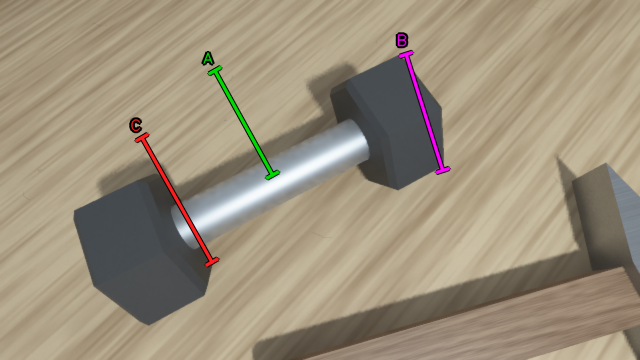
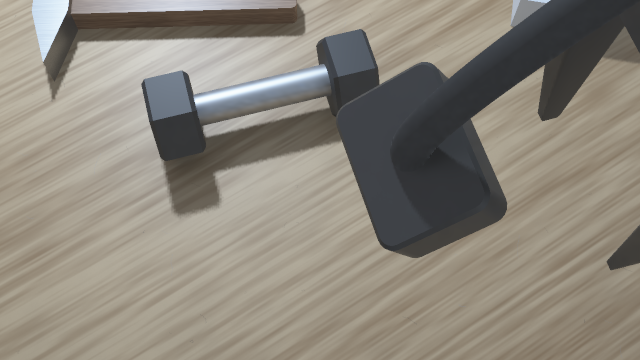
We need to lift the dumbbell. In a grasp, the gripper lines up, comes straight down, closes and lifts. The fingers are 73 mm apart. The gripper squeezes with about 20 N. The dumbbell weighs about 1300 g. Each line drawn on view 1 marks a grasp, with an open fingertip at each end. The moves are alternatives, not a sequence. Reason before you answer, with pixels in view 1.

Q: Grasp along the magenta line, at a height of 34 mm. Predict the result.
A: Open fingertips: (406, 54) and (442, 170)
Way in: clear.
The fingers overlap it by 27 mm from their tips.
They meet a corner or a slope.
That's too steep for friction to hold.
Answer: It slips out as the fingers close.

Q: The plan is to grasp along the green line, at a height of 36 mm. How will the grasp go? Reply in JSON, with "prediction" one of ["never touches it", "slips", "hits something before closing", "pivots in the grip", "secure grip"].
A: Open fingertips: (214, 70) and (272, 175)
Way in: a finger hits the dumbbell at (264, 176).
Answer: {"prediction": "hits something before closing"}
